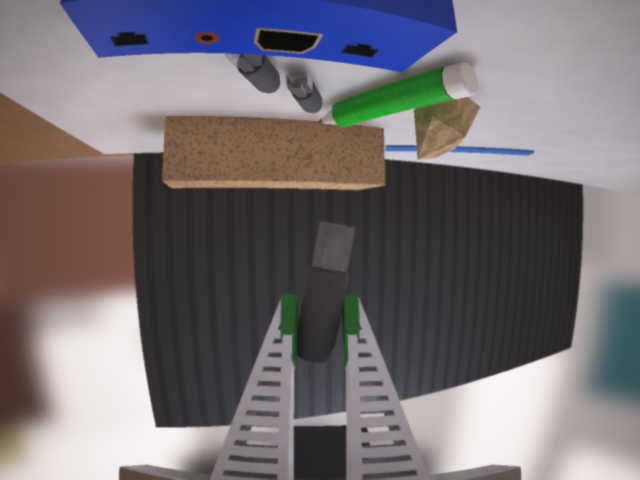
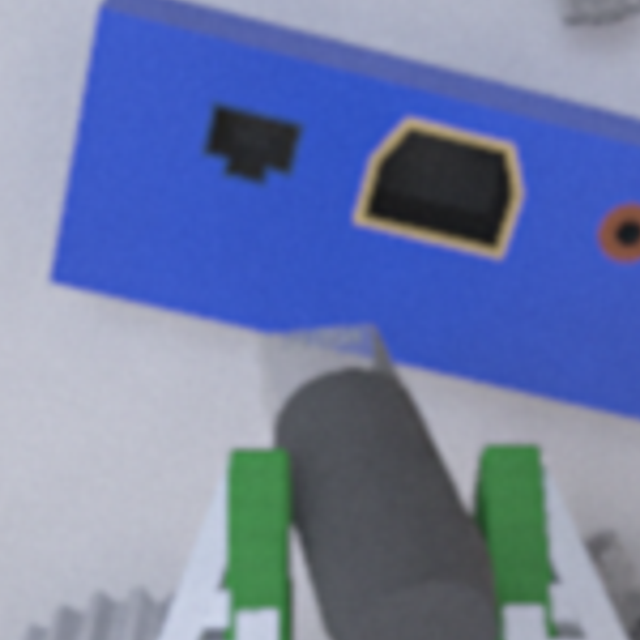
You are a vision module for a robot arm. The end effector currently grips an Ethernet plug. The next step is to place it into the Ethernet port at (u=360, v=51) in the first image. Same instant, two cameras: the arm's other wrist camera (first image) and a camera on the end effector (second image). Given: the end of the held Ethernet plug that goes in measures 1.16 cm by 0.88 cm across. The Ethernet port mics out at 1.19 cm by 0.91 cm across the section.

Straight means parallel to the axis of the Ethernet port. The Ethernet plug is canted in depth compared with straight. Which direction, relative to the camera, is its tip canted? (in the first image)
Away from the camera
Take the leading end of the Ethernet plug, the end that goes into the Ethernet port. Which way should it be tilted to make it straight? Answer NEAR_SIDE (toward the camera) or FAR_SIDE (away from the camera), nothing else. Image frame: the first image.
NEAR_SIDE
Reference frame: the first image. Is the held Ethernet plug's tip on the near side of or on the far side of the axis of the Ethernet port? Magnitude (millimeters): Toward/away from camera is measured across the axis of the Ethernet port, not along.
near side, 4.4 mm
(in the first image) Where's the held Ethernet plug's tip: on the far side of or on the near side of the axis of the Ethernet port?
near side
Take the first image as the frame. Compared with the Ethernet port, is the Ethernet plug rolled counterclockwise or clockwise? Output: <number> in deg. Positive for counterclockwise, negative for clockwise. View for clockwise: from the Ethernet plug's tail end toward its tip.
15
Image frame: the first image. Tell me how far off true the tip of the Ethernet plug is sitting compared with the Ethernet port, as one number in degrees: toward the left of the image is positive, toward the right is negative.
-10°
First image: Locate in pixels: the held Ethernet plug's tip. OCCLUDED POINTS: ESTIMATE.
(337, 224)
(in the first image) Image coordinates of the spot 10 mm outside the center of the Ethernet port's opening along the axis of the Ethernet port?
(360, 75)
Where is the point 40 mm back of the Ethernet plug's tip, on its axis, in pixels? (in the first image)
(315, 341)
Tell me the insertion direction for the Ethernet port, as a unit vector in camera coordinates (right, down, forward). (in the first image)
[0.00, -1.00, -0.06]
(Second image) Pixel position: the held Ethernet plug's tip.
(316, 357)
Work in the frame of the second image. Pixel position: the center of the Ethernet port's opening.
(252, 139)
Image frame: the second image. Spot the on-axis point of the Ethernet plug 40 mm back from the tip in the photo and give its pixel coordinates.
(408, 598)
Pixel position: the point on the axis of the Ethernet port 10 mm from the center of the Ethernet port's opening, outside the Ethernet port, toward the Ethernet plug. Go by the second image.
(249, 161)
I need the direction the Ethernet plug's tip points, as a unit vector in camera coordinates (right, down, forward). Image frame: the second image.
[-0.19, -0.50, 0.85]
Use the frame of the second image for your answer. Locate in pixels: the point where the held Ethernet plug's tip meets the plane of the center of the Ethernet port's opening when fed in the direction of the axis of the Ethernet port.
(318, 164)
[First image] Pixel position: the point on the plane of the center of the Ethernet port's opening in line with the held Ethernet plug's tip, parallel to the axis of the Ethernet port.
(336, 45)
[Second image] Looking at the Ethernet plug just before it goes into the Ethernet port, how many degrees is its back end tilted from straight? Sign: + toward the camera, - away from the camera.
-2°
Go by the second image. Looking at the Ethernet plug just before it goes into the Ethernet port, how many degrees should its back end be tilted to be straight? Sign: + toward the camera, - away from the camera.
+2°
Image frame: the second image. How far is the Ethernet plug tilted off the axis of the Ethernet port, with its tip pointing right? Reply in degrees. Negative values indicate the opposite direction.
-11
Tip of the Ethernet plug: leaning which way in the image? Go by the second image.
Left
